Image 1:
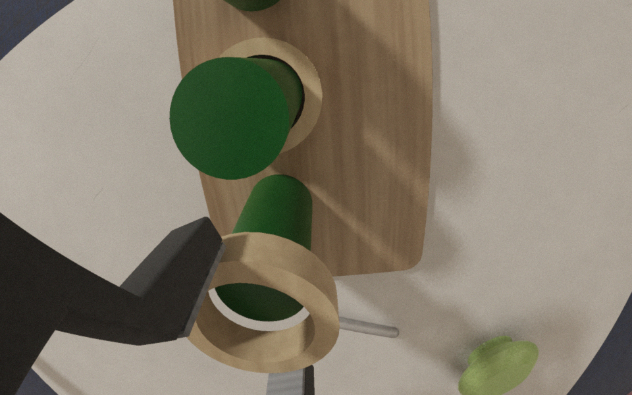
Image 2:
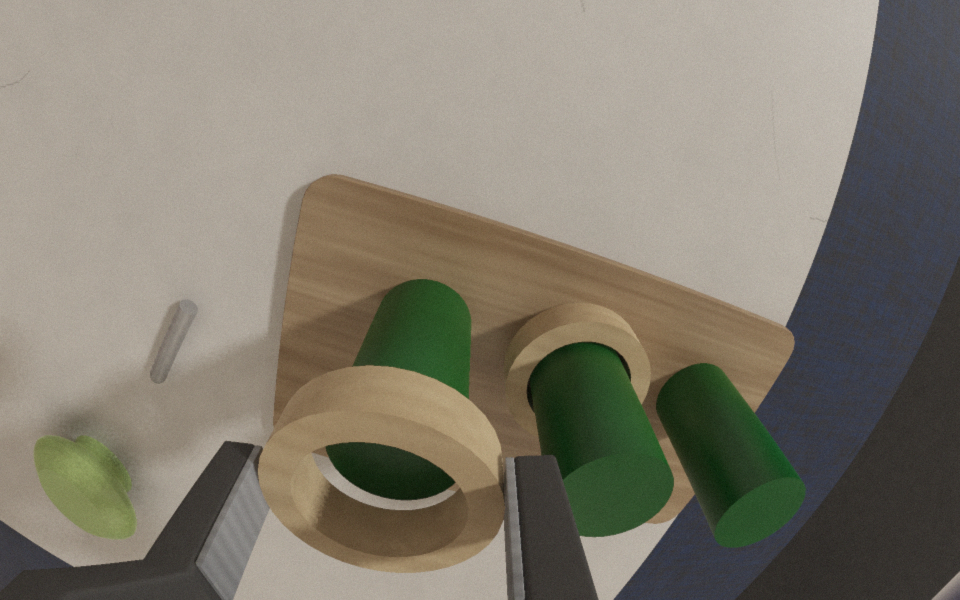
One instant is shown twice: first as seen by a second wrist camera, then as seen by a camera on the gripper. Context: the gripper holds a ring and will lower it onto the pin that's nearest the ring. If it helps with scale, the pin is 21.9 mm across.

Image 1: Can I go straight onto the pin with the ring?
Yes. It's lined up and straight, so push it straight on.
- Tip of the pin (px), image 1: (260, 289)
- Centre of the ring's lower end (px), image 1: (260, 296)
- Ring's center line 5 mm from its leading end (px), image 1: (256, 312)
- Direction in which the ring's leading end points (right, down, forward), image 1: [0.00, -0.42, 0.91]
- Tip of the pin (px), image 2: (394, 453)
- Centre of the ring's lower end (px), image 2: (388, 458)
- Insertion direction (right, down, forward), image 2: [0.00, -0.41, 0.91]
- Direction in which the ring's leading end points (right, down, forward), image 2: [0.00, -0.42, 0.91]
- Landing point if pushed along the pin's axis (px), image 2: (389, 452)
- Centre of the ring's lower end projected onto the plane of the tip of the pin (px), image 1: (261, 291)
